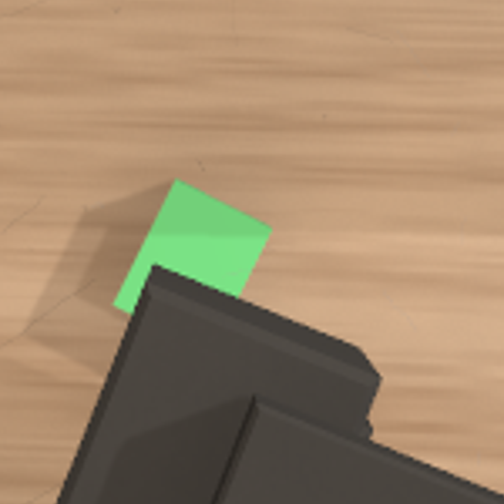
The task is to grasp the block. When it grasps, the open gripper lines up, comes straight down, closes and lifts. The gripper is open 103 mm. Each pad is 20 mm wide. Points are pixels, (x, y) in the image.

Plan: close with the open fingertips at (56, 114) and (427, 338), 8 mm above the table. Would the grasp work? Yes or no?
Yes
